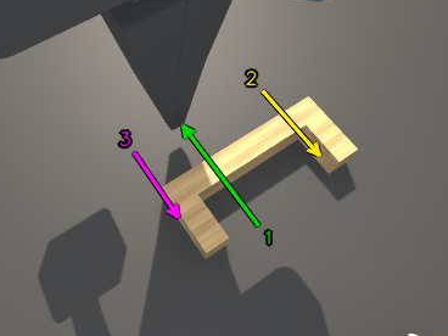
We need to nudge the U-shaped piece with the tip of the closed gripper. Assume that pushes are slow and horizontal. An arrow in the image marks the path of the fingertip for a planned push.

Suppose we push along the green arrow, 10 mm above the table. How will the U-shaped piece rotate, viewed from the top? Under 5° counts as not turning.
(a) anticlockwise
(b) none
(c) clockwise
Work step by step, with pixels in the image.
The push goes from (257, 224) to (183, 126).
In the image, it goes mostly up.
The center of mass is at (252, 165).
The push's line passes left of the center of mass.
Pushing up, left of the center of mass, turns it clockwise.
Answer: c
